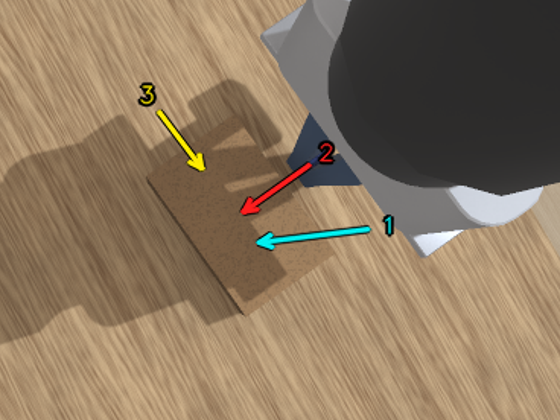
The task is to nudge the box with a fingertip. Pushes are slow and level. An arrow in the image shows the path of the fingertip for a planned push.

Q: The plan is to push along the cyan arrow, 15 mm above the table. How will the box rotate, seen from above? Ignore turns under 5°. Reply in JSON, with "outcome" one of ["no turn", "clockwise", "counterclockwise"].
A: {"outcome": "clockwise"}
